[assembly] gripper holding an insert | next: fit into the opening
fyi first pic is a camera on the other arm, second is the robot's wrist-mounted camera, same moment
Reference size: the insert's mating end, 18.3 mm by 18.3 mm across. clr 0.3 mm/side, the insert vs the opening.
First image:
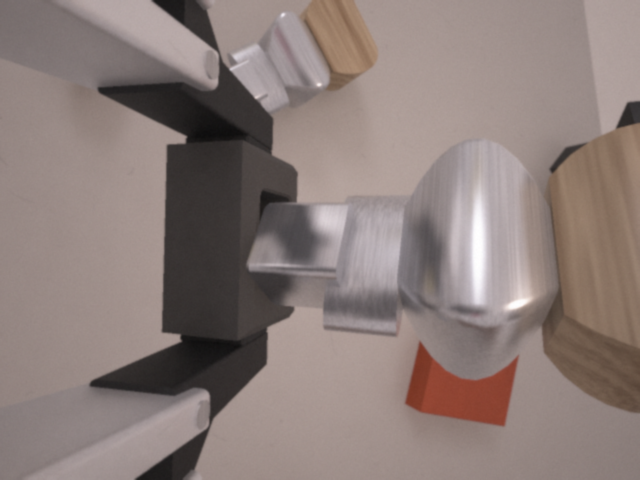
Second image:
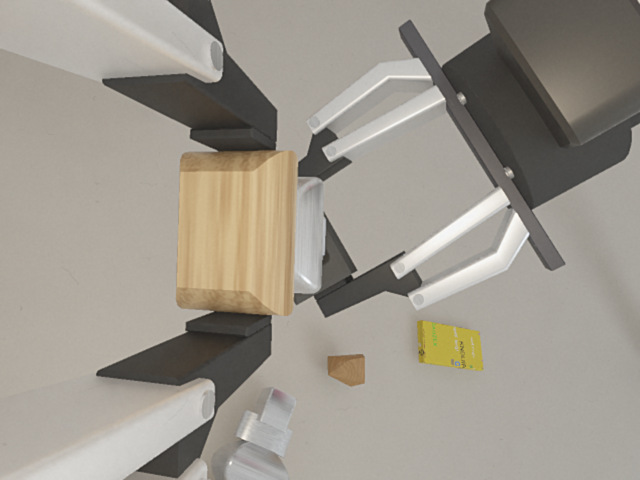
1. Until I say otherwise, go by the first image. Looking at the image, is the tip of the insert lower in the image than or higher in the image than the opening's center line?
lower

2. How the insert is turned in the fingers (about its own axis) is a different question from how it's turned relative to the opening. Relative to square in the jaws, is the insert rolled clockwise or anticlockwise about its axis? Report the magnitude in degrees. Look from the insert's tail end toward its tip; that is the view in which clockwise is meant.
0.0°

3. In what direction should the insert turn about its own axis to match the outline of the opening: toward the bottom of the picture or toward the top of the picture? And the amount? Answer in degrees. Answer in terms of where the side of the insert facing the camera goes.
down, 31.8°

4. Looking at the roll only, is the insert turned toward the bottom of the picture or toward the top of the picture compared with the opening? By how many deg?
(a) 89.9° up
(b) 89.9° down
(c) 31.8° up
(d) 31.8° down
c

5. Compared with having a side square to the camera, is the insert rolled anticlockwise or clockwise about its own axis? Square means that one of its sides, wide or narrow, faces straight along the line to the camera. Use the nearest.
clockwise

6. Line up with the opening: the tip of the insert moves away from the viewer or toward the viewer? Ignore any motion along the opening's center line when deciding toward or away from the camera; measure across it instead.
away

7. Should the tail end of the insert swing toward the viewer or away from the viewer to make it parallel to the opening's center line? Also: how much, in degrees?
away, 1.4°

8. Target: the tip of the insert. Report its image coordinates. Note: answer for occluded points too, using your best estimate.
(270, 254)

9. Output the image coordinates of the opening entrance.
(277, 233)

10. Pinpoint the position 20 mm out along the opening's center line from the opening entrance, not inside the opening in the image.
(358, 234)

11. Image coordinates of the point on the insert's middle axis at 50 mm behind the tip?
(508, 264)

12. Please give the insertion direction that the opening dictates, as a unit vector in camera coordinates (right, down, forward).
[-0.95, -0.02, 0.30]

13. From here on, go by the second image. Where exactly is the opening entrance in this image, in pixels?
(302, 251)

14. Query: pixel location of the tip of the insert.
(305, 236)

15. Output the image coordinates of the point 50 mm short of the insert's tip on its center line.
(267, 233)

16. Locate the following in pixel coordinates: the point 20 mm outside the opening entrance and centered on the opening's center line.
(288, 253)

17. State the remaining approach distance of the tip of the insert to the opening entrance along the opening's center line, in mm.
0 mm

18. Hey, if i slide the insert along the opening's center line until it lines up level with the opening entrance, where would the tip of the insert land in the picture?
(305, 236)

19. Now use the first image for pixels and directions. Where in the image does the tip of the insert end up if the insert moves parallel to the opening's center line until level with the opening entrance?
(268, 254)

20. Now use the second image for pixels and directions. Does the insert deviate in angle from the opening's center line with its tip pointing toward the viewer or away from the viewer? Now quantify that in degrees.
away, 1.2°

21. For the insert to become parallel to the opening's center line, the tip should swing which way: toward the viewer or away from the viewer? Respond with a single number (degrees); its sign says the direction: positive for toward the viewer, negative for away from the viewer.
1.2
